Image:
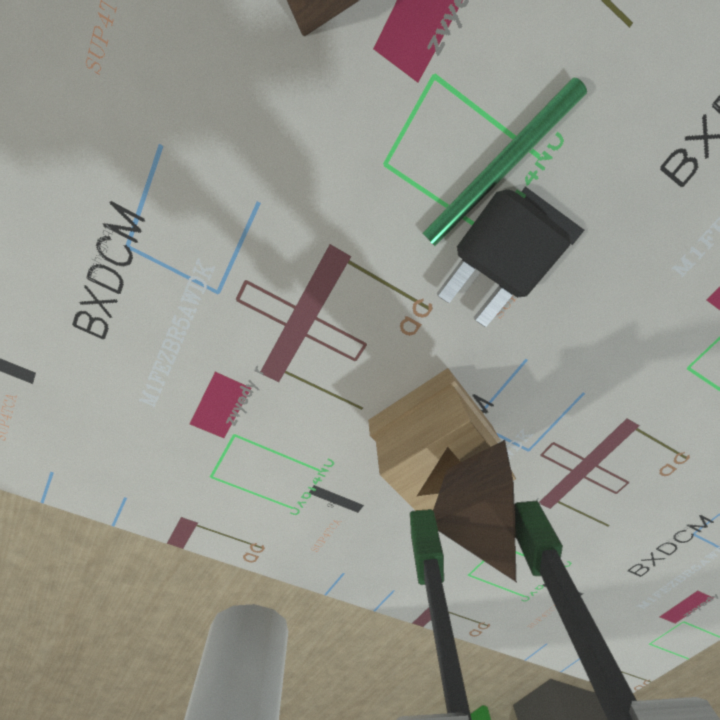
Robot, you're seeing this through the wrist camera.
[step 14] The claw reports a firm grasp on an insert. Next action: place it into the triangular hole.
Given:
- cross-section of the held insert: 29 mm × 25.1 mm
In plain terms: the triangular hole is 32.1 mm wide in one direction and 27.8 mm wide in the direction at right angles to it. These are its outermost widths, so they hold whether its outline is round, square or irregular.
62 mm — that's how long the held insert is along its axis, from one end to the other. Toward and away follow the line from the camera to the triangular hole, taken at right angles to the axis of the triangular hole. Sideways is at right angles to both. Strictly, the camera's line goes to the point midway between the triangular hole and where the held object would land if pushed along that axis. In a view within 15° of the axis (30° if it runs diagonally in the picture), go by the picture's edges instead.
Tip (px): (485, 471)
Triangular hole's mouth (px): (449, 477)
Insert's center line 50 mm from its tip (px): (485, 515)
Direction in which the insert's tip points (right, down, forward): [0.30, -0.02, 0.95]
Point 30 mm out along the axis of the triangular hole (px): (466, 531)
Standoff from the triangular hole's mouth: 6.5 mm
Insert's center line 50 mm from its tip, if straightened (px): (534, 577)
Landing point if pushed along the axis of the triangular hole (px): (481, 461)
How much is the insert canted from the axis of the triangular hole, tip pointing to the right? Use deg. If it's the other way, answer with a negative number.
9
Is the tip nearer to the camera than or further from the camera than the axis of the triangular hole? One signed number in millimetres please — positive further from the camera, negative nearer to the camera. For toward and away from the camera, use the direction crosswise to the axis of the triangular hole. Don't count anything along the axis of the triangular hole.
-3.2
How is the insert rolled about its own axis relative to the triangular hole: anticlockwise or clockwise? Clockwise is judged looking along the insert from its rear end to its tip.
Clockwise
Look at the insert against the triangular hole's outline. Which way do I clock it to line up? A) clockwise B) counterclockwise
B
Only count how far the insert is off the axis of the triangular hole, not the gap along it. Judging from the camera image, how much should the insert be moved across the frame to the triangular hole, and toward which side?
16.3 mm toward the left
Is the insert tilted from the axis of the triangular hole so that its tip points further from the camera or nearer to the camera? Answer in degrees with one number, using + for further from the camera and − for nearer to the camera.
31
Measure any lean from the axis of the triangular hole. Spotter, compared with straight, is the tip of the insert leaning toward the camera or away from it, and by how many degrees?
Away from the camera, 31°
